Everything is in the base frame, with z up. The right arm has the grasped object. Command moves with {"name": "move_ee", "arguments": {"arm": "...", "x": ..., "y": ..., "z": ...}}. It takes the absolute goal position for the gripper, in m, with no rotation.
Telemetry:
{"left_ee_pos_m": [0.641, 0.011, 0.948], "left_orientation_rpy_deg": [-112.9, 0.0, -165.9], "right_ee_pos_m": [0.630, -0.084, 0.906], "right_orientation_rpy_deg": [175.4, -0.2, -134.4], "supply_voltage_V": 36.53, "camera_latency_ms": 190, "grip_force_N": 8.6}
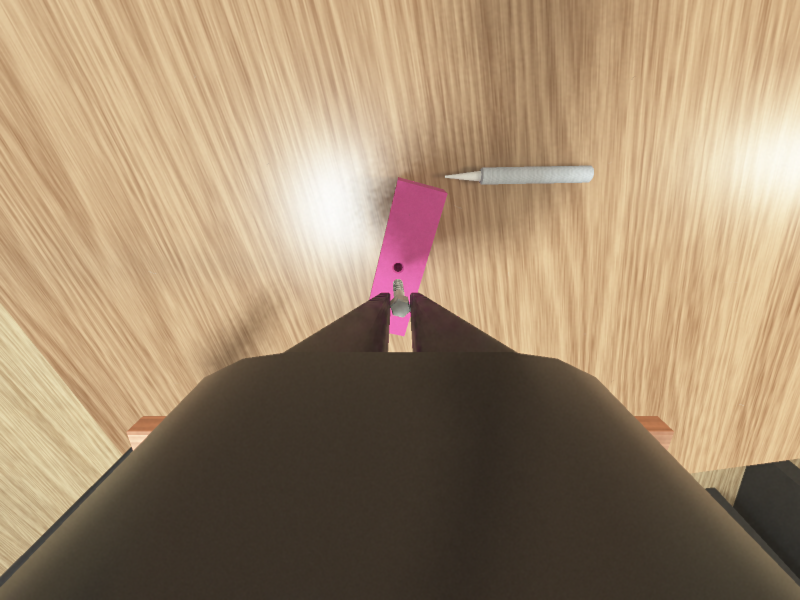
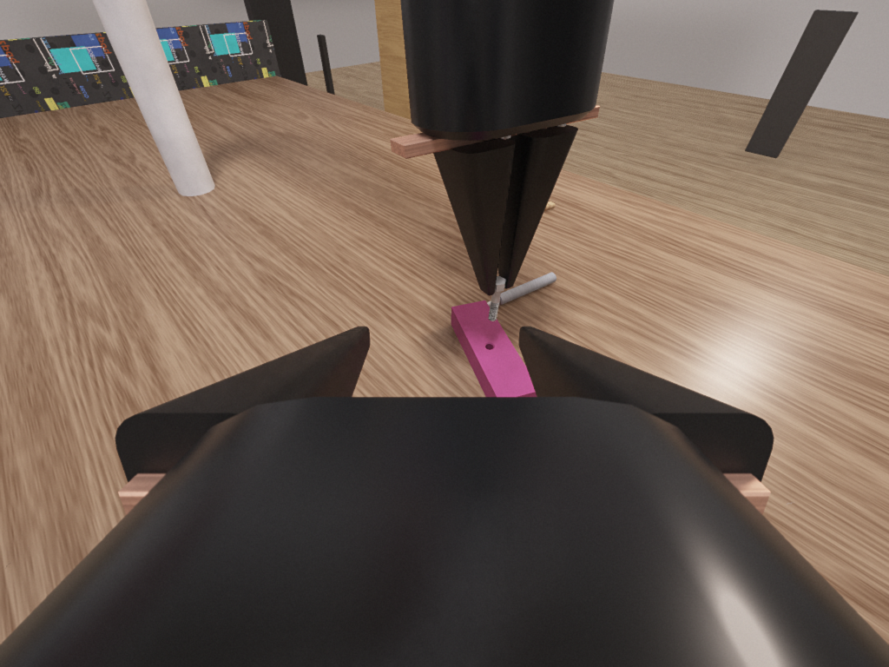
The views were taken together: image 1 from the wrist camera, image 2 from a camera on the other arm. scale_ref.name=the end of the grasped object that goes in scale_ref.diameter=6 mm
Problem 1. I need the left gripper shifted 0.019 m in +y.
{"name": "move_ee", "arguments": {"arm": "left", "x": 0.641, "y": 0.030, "z": 0.948}}
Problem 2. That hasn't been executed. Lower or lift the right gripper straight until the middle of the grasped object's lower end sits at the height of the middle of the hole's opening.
{"name": "move_ee", "arguments": {"arm": "right", "x": 0.630, "y": -0.084, "z": 0.879}}
